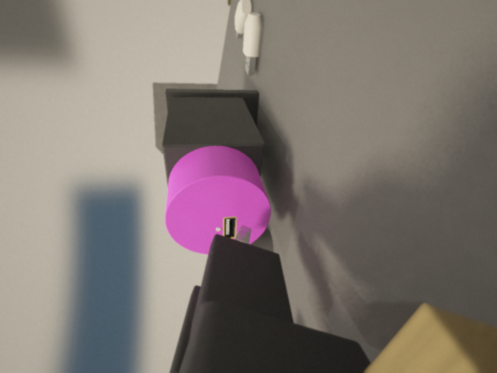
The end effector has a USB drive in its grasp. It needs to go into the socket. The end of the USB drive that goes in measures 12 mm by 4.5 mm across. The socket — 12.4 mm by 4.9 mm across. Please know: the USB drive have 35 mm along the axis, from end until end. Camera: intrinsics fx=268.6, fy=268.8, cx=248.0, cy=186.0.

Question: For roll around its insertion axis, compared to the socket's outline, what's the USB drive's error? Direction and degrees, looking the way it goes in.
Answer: Clockwise 18°

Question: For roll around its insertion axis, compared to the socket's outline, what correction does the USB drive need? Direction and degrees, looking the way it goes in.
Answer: Counterclockwise 18°

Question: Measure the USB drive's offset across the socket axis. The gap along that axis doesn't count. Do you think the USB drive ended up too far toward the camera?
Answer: Yes

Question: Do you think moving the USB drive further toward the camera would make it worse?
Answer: Yes

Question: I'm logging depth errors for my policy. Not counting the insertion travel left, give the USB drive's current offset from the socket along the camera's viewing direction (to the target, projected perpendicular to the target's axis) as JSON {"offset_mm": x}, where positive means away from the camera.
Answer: {"offset_mm": -3.2}

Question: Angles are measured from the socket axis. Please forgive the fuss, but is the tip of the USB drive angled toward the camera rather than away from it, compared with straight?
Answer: No

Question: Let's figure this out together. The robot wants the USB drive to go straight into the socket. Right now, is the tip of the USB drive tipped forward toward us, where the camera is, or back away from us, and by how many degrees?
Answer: Back away from us, 11 degrees.

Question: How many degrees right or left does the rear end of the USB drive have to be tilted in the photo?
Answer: 15° right.

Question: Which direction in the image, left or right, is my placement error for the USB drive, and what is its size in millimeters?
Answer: Right, 4.4 mm

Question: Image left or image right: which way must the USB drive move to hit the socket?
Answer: Image left

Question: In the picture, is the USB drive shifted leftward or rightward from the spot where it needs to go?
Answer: It's shifted rightward.
